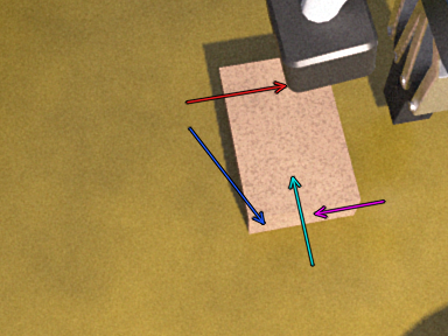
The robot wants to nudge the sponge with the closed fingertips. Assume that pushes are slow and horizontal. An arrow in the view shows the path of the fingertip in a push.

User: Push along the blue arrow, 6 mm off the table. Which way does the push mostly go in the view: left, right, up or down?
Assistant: down

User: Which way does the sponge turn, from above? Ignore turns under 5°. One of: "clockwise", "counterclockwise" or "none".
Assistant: counterclockwise
